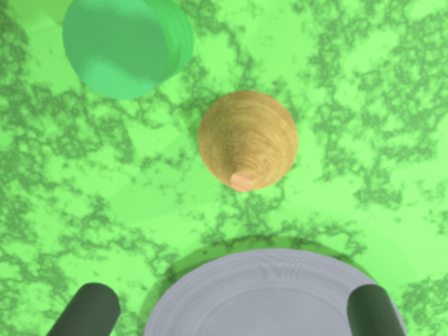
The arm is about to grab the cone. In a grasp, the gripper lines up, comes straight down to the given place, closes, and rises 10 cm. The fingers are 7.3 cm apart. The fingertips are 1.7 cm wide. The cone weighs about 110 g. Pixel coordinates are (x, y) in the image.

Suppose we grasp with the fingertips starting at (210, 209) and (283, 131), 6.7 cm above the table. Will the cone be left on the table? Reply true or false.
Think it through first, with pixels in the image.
Way in: clear.
The fingers overlap it by 2.1 cm from their tips.
Width at the pads: 2.9 cm
Once gripped, the pads press on it about 20° from head-on.
Weight: about 110 g
Center of mass: (246, 152), 0.2 cm horizontally from the middle of where it's gripped
The pads can hold that.
Answer: false
